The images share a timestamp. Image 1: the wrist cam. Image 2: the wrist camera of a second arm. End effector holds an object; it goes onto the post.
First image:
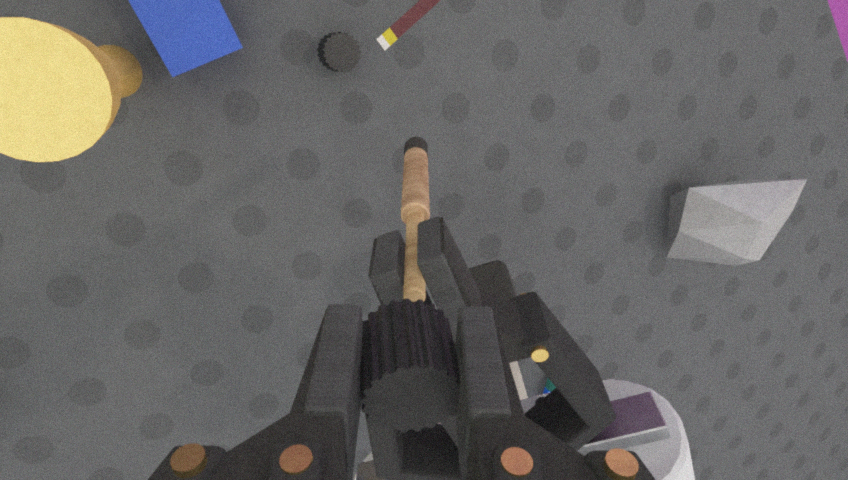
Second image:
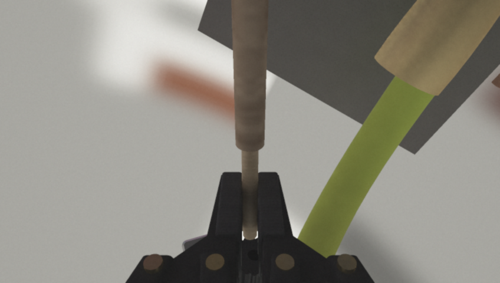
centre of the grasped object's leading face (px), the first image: [405, 332]
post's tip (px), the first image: [414, 297]
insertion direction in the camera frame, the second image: [0.00, -0.85, -0.53]
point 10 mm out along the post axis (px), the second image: [250, 252]
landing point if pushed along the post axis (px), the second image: [254, 233]
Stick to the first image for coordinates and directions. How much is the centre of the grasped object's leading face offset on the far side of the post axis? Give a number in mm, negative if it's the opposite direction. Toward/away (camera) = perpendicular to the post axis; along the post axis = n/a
0.0
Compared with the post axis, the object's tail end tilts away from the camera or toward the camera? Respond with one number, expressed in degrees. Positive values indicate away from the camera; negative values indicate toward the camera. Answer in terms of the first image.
4
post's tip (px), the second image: [250, 235]
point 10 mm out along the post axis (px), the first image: [414, 325]
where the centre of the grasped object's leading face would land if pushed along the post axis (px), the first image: [406, 297]
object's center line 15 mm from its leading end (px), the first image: [411, 387]
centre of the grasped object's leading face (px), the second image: [254, 255]
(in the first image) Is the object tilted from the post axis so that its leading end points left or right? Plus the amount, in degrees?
left, 6°
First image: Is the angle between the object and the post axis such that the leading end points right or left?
left
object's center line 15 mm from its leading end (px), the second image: [251, 281]
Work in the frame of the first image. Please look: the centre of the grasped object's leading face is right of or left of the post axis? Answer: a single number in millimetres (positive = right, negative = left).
-2.0
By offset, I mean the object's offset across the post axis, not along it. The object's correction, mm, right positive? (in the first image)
2.0 mm
